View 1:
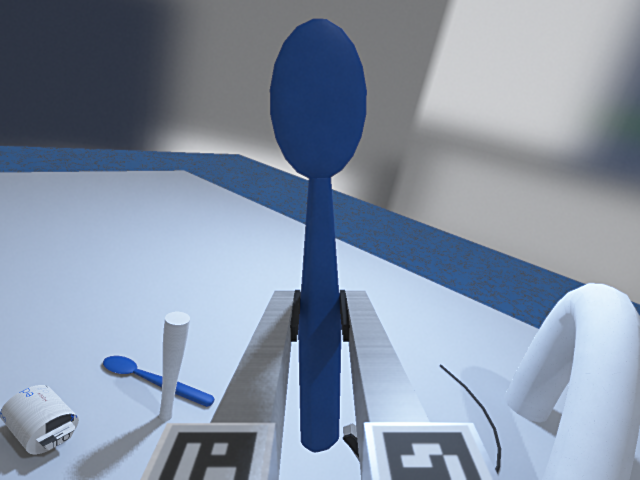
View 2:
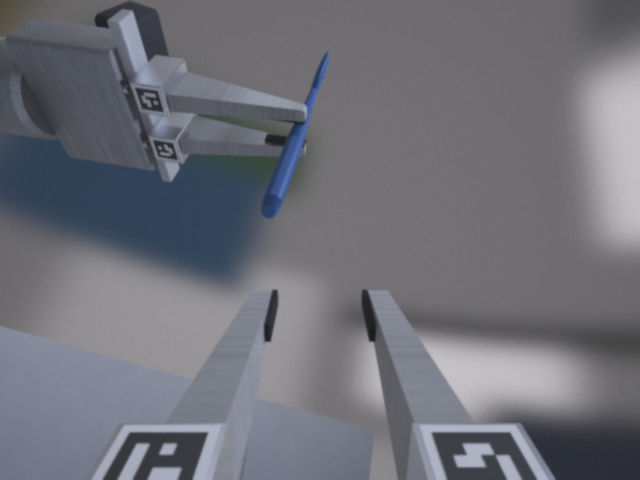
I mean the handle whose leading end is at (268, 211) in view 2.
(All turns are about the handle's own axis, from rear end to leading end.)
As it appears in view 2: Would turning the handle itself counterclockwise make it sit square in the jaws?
Yes

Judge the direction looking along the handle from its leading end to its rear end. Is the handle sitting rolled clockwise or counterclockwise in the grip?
Clockwise

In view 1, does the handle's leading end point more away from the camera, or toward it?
Away

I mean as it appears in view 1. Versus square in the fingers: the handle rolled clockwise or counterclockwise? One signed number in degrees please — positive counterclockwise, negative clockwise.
17
